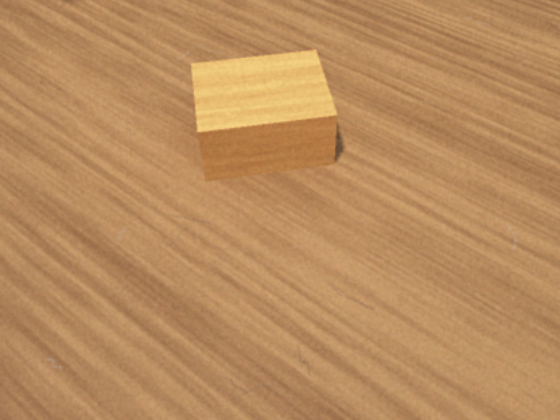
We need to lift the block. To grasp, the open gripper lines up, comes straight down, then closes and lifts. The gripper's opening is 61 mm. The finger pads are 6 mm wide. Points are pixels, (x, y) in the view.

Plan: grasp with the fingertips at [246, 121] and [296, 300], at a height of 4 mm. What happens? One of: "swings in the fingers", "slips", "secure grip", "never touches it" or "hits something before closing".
hits something before closing
